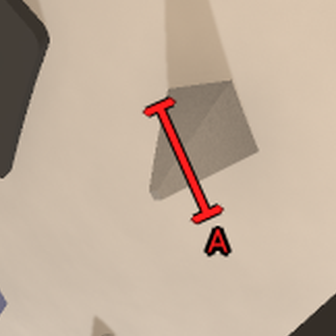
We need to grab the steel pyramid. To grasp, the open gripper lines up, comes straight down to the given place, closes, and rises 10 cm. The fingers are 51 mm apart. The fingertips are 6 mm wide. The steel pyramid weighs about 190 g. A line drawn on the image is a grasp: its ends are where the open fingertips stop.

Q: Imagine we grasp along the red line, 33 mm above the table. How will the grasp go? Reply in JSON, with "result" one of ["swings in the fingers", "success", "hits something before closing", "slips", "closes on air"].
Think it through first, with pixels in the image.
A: Open fingertips: (159, 106) and (207, 214)
Way in: clear.
The fingers overlap it by 17 mm from their tips.
Width at the pads: 14 mm
Once gripped, the pads press on it about 15° from head-on.
Weight: about 190 g
Center of mass: (197, 139), 4 mm horizontally from the middle of where it's gripped
The pads can hold that.
Answer: {"result": "success"}
